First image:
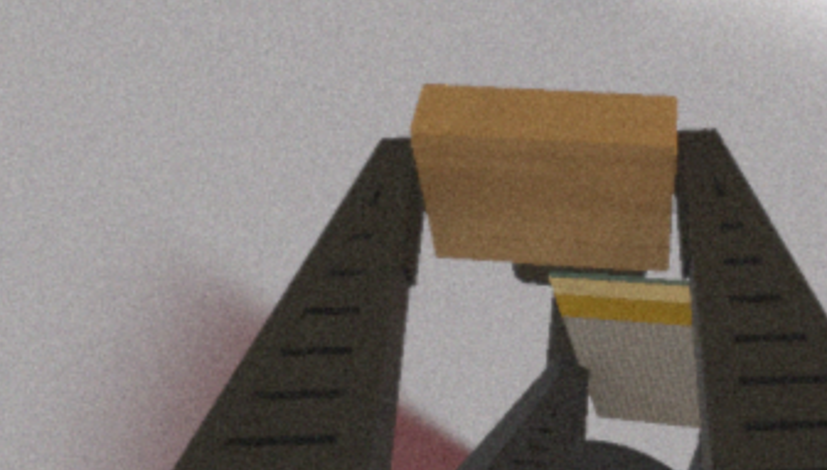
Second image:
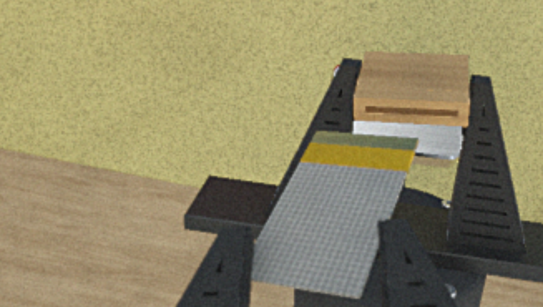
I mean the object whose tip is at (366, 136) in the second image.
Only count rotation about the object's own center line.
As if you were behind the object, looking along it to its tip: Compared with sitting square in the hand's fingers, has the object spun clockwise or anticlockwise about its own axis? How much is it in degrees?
10° anticlockwise
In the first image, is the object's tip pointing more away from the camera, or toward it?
toward
